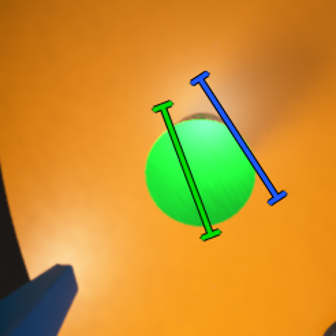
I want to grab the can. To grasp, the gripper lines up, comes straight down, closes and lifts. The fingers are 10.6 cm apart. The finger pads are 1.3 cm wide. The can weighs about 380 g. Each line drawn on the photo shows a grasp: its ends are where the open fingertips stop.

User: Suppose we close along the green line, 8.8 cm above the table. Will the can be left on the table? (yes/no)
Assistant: no
